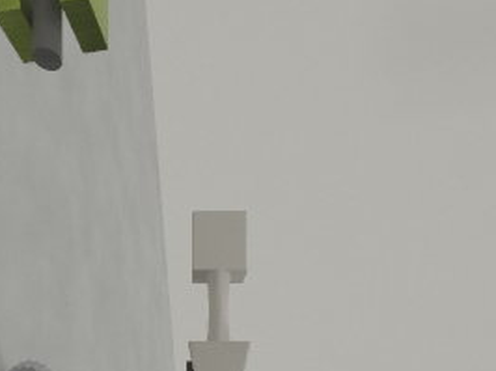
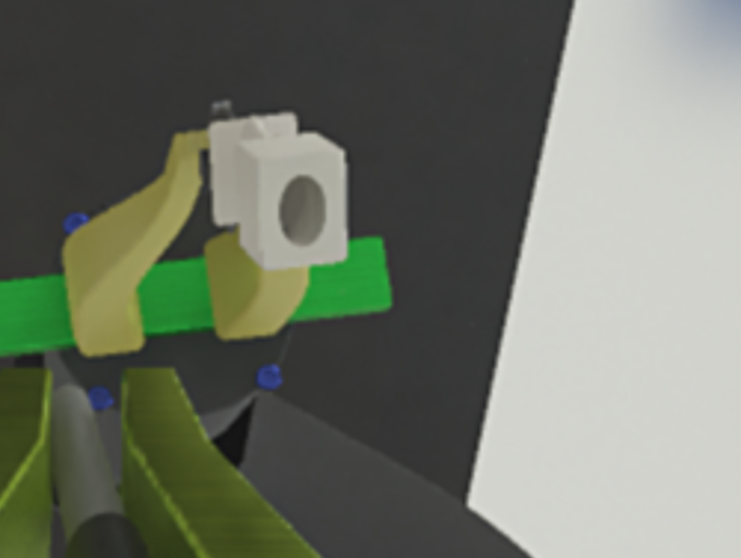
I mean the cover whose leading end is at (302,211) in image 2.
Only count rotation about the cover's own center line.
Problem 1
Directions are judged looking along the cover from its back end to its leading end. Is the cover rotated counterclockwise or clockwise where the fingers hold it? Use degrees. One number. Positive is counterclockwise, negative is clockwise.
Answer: 0
